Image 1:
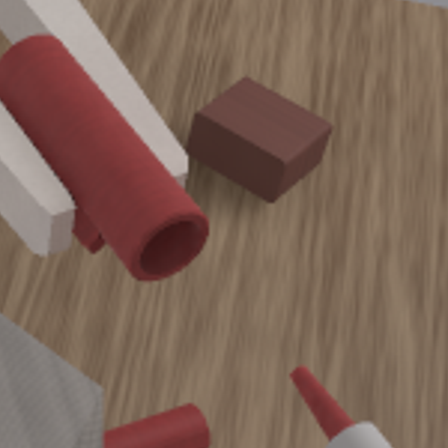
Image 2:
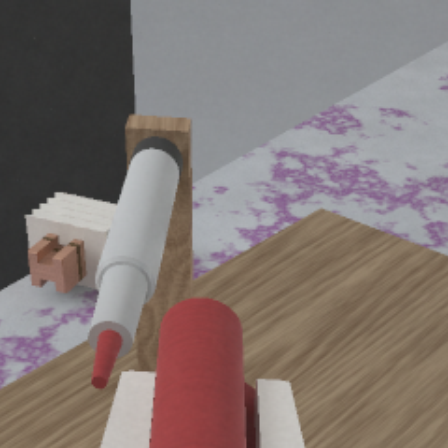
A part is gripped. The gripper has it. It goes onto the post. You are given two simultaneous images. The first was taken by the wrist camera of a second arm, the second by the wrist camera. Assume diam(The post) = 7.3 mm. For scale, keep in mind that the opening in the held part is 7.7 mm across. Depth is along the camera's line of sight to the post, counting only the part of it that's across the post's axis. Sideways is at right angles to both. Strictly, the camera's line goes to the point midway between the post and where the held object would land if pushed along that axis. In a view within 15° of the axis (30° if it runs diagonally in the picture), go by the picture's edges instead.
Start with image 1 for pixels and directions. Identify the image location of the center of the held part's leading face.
(170, 248)
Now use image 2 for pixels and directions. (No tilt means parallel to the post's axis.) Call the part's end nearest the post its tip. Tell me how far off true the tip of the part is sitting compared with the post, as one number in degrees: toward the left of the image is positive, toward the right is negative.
3°
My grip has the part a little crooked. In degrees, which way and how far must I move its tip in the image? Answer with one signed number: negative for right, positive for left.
-3°
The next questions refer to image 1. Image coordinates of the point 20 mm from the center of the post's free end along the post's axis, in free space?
(214, 257)
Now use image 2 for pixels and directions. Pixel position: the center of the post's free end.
(99, 382)
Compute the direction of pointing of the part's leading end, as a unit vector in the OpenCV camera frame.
[-0.08, -0.63, 0.77]
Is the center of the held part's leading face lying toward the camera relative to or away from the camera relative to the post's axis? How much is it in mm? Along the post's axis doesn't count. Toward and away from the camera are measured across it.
18.1 mm toward
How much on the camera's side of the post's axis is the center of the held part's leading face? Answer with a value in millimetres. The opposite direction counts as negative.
18.1
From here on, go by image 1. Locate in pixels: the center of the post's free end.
(298, 372)
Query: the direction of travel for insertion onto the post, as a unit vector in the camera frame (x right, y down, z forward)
[0.37, 0.71, -0.59]
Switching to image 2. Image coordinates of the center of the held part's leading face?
(201, 331)
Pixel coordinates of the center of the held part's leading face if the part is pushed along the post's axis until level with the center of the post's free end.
(206, 292)
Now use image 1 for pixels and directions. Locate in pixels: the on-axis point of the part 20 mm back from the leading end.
(82, 136)
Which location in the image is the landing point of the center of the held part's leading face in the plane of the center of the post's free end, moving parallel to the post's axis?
(213, 309)
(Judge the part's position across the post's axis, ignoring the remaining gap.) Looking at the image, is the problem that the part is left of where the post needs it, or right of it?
It's left of it.
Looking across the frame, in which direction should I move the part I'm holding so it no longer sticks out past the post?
To the right.
